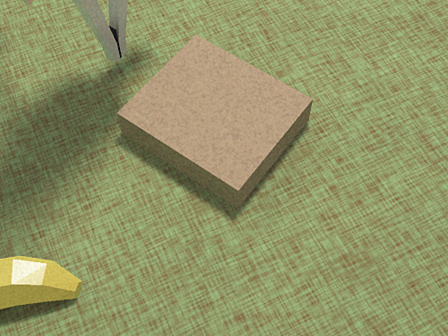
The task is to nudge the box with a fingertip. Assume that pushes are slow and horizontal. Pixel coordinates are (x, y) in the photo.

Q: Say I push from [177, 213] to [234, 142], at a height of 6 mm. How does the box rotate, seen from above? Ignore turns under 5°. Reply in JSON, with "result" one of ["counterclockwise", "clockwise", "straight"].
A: {"result": "counterclockwise"}
